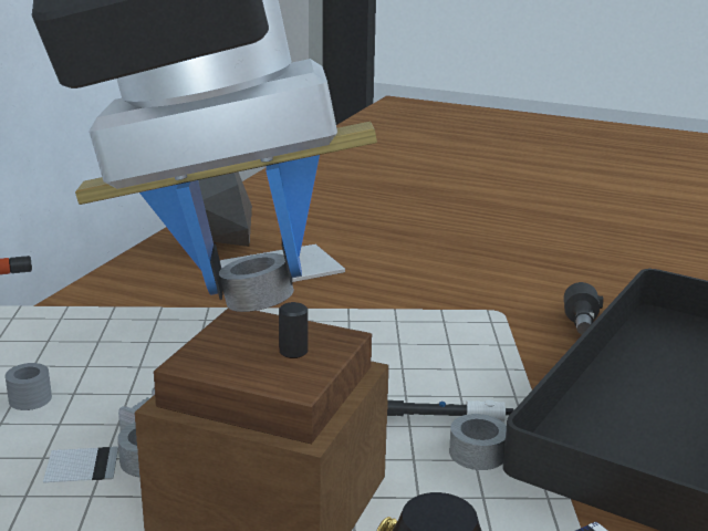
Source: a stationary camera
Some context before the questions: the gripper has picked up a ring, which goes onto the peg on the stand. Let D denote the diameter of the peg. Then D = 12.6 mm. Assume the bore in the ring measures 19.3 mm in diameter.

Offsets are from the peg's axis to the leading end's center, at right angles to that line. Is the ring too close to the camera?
No.
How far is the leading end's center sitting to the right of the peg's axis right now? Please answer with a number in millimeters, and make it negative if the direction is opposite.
-13.9
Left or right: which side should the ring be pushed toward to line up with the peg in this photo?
right
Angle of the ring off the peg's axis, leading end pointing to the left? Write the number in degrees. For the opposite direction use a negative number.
-12
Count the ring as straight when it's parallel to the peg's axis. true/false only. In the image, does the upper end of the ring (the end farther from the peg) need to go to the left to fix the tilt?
false
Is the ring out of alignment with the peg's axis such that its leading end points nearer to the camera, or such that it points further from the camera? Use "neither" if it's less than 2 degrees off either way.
nearer
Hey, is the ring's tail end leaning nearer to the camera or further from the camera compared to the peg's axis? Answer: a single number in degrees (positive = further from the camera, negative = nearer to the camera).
5
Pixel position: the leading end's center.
(260, 297)
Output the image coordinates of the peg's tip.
(293, 307)
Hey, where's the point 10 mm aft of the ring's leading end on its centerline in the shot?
(255, 276)
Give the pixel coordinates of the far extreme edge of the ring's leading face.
(261, 286)
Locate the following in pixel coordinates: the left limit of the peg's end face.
(280, 307)
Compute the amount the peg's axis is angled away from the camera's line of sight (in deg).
64
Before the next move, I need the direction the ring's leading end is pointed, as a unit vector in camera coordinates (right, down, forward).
[0.19, 0.92, 0.33]
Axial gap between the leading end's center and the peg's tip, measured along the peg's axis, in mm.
3.2 mm
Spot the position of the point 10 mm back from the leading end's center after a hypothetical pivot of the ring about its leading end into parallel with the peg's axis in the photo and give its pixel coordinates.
(259, 276)
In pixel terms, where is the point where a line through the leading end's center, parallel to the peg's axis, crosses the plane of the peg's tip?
(260, 304)
